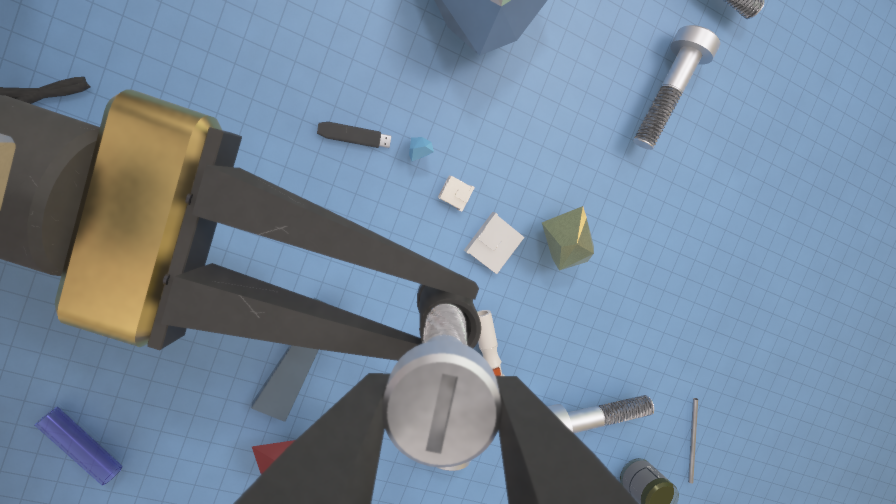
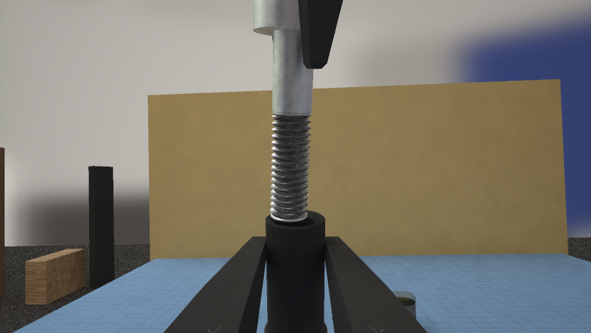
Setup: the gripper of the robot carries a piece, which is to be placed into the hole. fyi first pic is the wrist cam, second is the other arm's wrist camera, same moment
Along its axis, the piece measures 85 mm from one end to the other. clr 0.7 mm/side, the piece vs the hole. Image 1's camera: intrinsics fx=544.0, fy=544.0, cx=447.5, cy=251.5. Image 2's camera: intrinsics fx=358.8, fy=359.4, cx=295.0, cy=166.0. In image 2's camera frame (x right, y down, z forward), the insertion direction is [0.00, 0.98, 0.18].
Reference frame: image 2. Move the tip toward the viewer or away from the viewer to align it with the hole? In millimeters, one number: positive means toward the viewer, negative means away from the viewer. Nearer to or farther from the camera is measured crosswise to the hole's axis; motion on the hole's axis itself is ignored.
-3.0
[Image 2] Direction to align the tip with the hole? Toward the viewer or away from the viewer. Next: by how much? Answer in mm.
Away, 3.0 mm
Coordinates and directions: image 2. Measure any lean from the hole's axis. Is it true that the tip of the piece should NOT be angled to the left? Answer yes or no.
yes
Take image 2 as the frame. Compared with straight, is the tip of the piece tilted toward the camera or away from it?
The tip is tilted 3° away from the camera.
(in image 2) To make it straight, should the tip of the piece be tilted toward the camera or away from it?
The tip should be tilted 3° toward the camera.
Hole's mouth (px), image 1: (450, 329)
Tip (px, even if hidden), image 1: (445, 321)
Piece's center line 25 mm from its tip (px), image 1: (444, 340)
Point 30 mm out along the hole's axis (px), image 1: (454, 351)
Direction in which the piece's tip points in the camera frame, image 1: [0.01, -0.14, 0.99]
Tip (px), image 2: (288, 216)
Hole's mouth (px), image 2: (295, 218)
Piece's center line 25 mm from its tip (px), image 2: (290, 157)
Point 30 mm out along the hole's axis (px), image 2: (295, 147)
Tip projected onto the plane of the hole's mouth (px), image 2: (288, 220)
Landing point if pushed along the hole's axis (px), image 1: (445, 320)
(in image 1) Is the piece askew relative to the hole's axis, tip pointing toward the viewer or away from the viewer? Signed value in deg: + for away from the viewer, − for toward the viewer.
0
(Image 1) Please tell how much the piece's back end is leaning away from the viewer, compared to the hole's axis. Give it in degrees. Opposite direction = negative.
0
